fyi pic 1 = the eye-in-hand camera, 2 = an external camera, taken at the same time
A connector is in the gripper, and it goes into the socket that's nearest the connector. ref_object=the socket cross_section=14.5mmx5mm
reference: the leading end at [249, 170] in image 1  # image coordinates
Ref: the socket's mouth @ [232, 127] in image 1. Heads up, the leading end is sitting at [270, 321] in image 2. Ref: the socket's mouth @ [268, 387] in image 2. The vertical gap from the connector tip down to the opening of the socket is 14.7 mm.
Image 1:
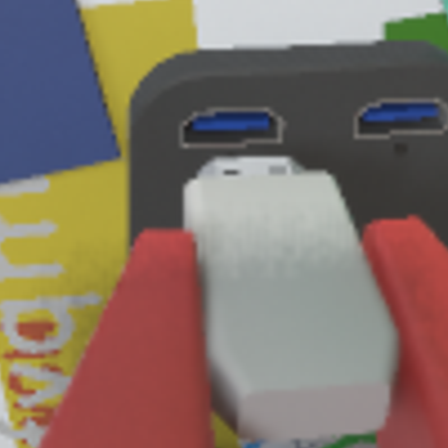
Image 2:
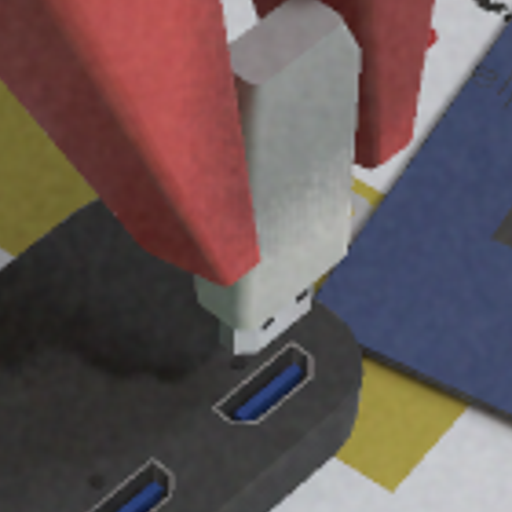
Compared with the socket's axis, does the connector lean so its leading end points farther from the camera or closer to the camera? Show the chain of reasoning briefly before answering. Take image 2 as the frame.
If it were straight, the connector would be seen about 37° from end-on
It's seen about 39° from end-on
Its back end leans 39 - 37 = 2° farther from the camera, so its leading end points closer to the camera
=> closer
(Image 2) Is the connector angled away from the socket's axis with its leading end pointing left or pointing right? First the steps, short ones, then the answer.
Leading end at [270, 321]
30 mm back along its center line: [275, 159]
If it were straight, that would be at [285, 165]
The difference has a component of 10.1 px left
At about 8.69 px/mm, that's 10.1 / 8.69 = 1.2 mm
Its back end leans asin(1.2 / 30) = 2° that way, so its leading end points right
=> right
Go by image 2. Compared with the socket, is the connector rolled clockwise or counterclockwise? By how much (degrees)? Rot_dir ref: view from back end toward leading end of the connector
1° clockwise
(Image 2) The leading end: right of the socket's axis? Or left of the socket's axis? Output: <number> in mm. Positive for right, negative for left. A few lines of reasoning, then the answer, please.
Leading end at [270, 321], socket at [268, 387]
Gap along the axis ≈ 14.7 mm
Pushed straight in, it lands at [264, 390]
Its miss has a component of 3.9 px left
Scale that way ≈ 7.8 px/mm
Offset = 3.9 / 7.8 = 0.5 mm
=> -0.5
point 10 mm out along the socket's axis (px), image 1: [240, 156]
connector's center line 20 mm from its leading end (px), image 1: [271, 250]
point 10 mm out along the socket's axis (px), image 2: [273, 341]
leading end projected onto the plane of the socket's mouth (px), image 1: [237, 127]
